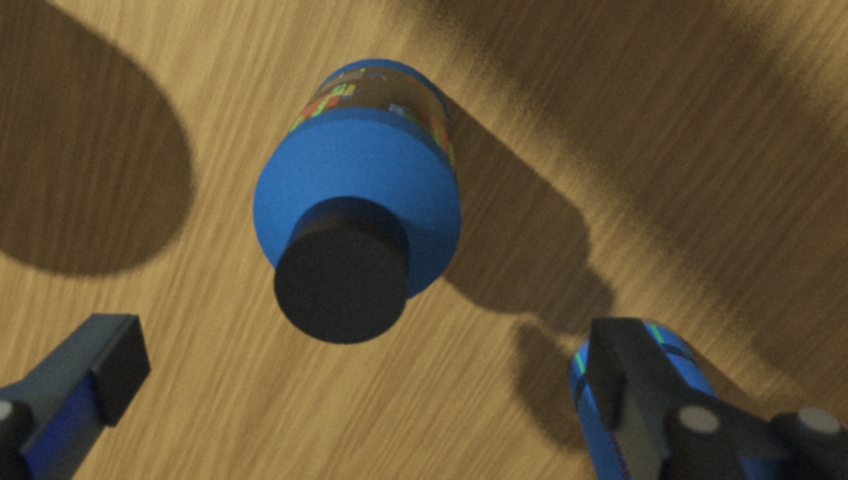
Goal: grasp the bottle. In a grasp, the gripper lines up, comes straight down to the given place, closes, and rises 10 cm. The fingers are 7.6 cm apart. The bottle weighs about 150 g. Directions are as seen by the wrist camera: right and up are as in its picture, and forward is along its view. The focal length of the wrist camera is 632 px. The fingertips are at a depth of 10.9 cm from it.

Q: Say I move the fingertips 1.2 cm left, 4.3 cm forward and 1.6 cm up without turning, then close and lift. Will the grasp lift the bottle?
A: Yes
